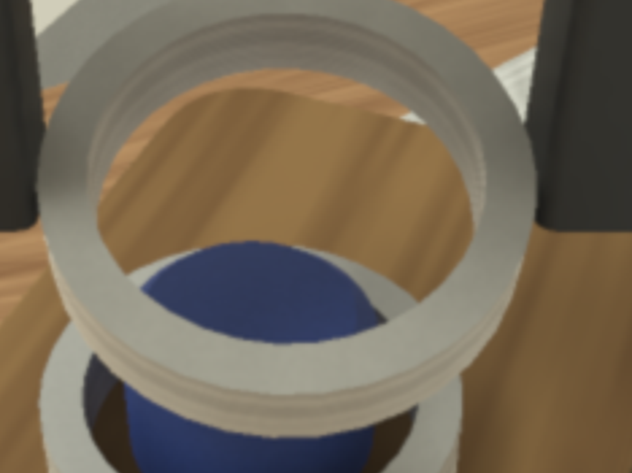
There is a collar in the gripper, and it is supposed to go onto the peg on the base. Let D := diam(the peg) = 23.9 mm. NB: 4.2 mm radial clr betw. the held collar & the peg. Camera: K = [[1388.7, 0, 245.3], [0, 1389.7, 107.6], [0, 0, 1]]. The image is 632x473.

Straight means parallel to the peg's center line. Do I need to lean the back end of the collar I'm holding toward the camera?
No.
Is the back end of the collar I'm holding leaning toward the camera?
Yes.
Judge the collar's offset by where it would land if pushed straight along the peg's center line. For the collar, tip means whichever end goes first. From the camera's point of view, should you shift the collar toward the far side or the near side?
The far side
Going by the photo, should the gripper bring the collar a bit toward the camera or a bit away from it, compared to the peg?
A bit away from the camera, 1.7 mm.
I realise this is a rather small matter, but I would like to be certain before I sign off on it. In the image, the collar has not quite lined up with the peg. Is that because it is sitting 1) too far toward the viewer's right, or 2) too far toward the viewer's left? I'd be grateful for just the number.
1
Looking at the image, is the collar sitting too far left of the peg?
No
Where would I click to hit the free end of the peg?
(248, 312)
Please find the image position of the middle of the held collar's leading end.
(284, 216)
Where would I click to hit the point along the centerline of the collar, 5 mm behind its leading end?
(285, 184)
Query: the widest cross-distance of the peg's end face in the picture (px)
216 px
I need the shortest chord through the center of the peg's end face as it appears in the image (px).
151 px
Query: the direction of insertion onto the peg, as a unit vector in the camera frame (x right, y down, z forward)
[0.02, 0.81, 0.58]
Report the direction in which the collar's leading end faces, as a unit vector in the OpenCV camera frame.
[0.01, 0.60, 0.80]
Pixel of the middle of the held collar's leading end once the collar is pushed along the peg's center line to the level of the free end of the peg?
(285, 324)
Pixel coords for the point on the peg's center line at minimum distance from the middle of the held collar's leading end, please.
(244, 205)
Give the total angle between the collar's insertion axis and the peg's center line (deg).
17.8°
